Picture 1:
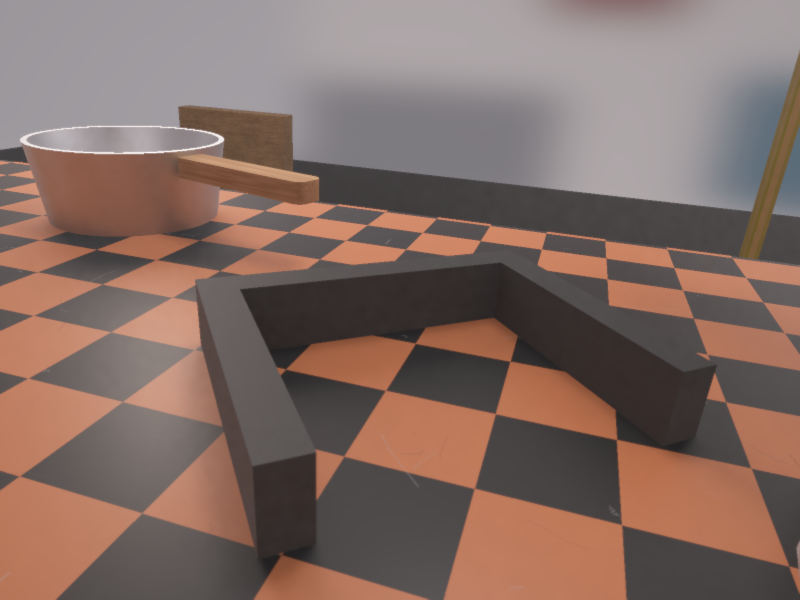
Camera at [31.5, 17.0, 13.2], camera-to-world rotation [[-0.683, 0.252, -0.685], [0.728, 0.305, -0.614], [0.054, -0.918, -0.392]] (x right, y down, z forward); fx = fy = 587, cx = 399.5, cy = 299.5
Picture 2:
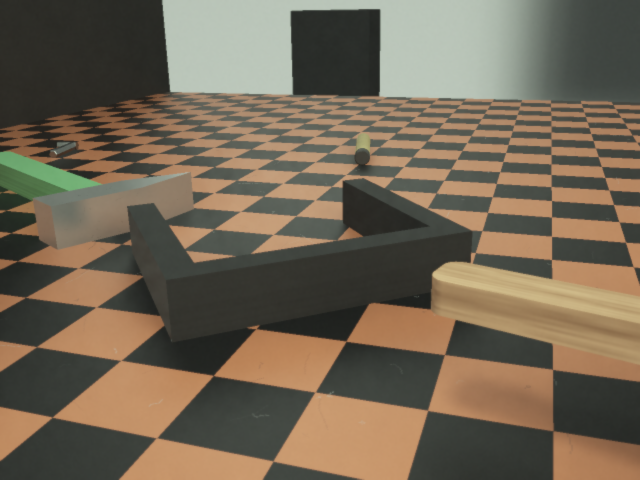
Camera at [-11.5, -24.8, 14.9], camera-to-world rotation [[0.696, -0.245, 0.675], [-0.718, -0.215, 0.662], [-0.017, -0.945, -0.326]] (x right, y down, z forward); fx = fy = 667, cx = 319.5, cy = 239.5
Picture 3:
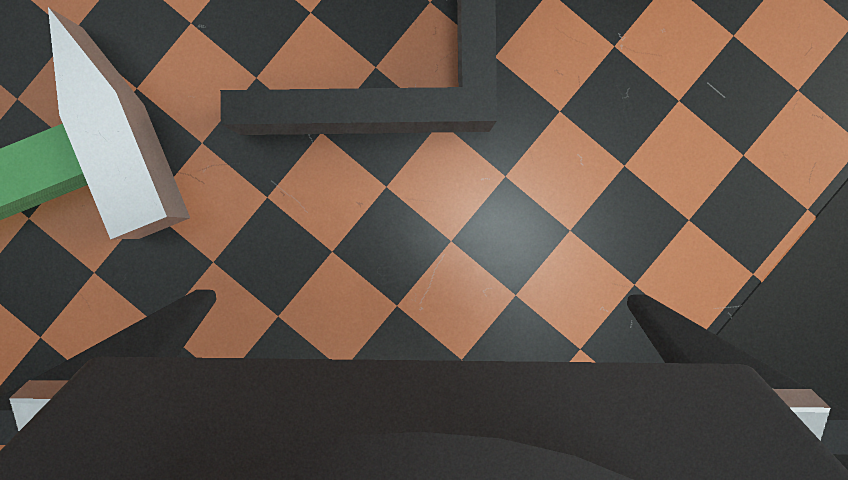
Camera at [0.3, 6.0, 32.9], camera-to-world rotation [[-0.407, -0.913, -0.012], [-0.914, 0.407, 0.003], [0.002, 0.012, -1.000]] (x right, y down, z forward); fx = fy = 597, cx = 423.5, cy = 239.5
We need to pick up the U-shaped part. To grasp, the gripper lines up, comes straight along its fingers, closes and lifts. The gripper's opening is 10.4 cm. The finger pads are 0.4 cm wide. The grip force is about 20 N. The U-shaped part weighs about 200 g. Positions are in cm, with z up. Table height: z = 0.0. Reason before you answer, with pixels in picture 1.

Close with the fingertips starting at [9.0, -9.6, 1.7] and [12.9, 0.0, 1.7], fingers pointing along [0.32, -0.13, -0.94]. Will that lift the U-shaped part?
Open fingertips: [325, 248] and [394, 316]
Their height above the table: 1.7 cm
Way in: clear.
The fingers overlap it by 1.7 cm from their tips.
Width at the pads: 1.6 cm
Once gripped, the pads press on it head-on.
Weight: about 200 g
Center of mass: [407, 332]
The pads can hold that.
Answer: Yes
